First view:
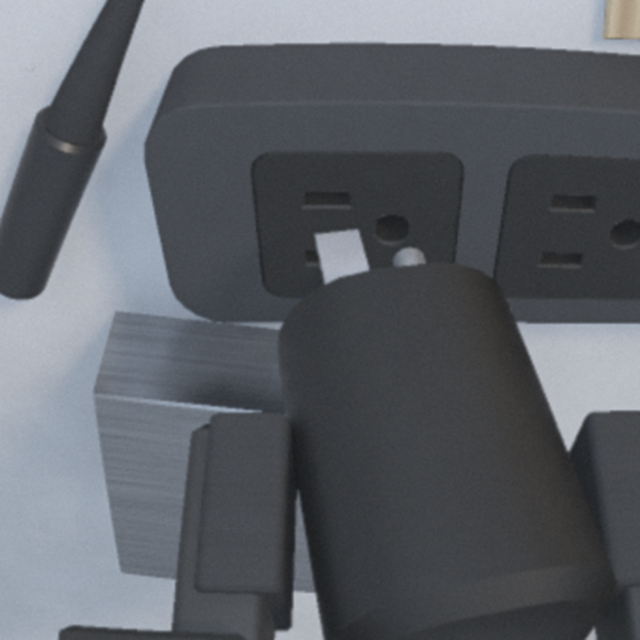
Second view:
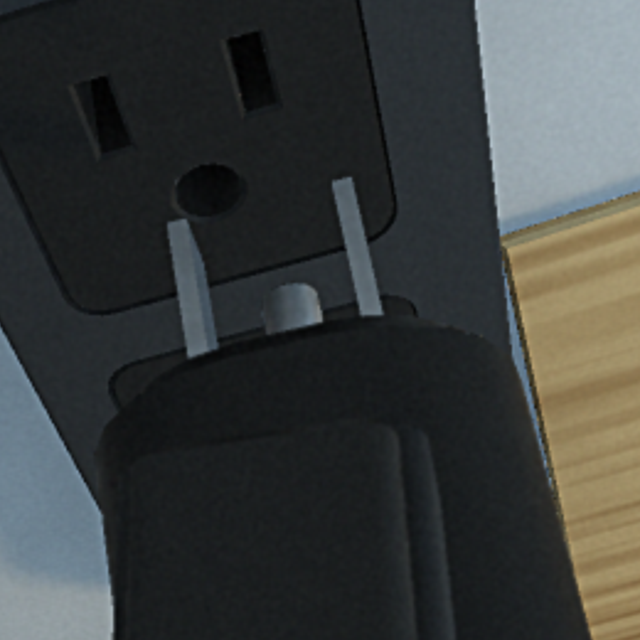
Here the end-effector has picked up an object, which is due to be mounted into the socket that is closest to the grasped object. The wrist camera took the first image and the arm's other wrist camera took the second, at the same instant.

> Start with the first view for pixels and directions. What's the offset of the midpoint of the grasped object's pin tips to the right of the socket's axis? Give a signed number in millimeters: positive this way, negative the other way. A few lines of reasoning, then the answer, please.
Tip at x=370, y=261, socket at x=357, y=229
Gap along the axis ≈ 13.5 mm
Pushed straight in, it lands at x=369, y=208
Its miss has a component of 11.8 px to the right
Scale that way ≈ 5.98 px/mm
Offset = 11.8 / 5.98 = 2.0 mm
Final answer: 2.0

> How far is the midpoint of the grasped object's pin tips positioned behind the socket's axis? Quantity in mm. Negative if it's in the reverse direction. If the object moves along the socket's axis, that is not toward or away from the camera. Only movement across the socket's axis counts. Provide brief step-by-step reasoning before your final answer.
The first view: tip at x=370, y=261, socket at x=357, y=229
The second view: tip at x=276, y=256, socket at x=192, y=144
Let g be the gap along the axis, d the offset away from the first view's camera, and s the offset to the right in the first view
s ≈ 2.0 mm
In the first view it looks 4.9 mm out along the axis: 0.63 g + 0.78 d - 0.01 s = 4.9
In the second view it looks 4.8 mm across the axis (right is positive): -0.99 d + 0.1 s = 4.8
Solving: g = 13.6 mm, d = -4.6 mm
Final answer: -4.6

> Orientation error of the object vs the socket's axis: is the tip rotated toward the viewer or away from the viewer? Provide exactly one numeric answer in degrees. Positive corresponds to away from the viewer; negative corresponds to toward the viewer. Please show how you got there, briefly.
If it were straight, the object would be seen about 41° from end-on
It's seen about 44° from end-on
Its rear end leans 44 - 41 = 3° away from the viewer, so its tip points toward the viewer
Final answer: -3

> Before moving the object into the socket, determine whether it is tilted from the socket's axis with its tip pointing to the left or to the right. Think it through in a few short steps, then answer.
Tip at x=370, y=261
50 mm back along its center line: x=450, y=554
If it were straight, that would be at x=374, y=554
The difference has a component of 77.0 px to the right
At about 8.68 px/mm, that's 77.0 / 8.68 = 8.9 mm
Its rear end leans asin(8.9 / 50) = 10° that way, so its tip points to the left
Final answer: left

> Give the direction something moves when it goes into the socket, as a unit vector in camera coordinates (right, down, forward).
[0.00, -0.74, 0.67]

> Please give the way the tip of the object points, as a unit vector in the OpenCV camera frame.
[-0.18, -0.75, 0.63]

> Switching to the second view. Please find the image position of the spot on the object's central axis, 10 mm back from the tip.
x=297, y=363

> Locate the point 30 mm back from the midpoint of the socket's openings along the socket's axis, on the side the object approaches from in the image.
x=246, y=414

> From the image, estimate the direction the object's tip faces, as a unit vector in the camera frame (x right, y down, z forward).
[-0.14, -0.89, 0.43]

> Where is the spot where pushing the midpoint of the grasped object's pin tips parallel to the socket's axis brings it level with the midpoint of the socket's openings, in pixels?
x=250, y=146

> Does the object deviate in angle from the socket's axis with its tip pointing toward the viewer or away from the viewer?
toward

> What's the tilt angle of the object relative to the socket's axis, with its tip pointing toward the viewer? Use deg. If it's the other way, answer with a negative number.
10

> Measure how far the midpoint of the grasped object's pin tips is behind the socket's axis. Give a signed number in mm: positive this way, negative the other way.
1.6

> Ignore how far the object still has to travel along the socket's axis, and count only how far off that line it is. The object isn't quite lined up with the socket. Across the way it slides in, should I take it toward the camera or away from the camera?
toward
